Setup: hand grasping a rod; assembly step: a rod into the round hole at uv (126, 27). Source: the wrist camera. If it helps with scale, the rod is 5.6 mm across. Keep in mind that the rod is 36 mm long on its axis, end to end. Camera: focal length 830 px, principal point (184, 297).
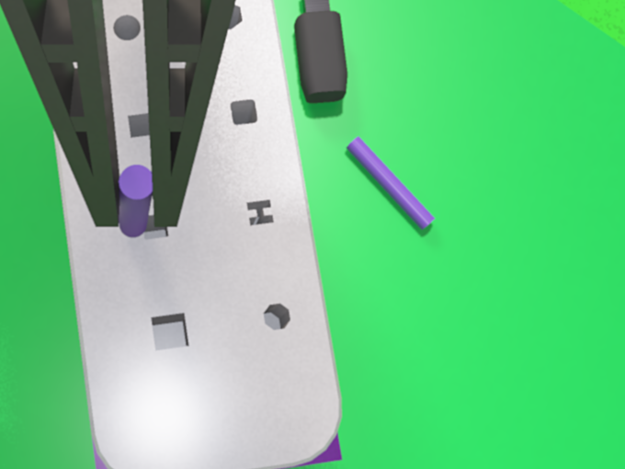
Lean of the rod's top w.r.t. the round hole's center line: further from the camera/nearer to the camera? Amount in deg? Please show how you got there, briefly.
Tip at (132, 224)
30 mm back along its center line: (136, 190)
If it were straight, that would be at (126, 180)
The difference has a component of 11.3 px nearer to the camera
At about 5.89 px/mm, that's 11.3 / 5.89 = 1.9 mm
Its top leans asin(1.9 / 30) = 4° that way, so its tip points further from the camera
Answer: 4° nearer

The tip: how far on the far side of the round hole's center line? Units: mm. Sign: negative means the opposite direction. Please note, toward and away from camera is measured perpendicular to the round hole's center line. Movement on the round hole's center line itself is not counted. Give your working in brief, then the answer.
Tip at (132, 224), round hole at (126, 27)
Gap along the axis ≈ 1.6 mm
Pushed straight in, it lands at (133, 225)
Its miss has a component of 197.9 px nearer to the camera
Scale that way ≈ 4.65 px/mm
Offset = 197.9 / 4.65 = 42.6 mm
Answer: -42.6

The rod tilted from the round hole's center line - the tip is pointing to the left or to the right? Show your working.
Tip at (132, 224)
30 mm back along its center line: (136, 190)
If it were straight, that would be at (126, 180)
The difference has a component of 8.0 px to the right
At about 6.09 px/mm, that's 8.0 / 6.09 = 1.3 mm
Its top leans asin(1.3 / 30) = 2° that way, so its tip points to the left
Answer: Left
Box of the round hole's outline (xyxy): [113, 14, 140, 40]
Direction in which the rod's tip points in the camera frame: [-0.08, 0.09, 0.99]
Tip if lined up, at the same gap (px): (126, 24)
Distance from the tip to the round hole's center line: 42.7 mm
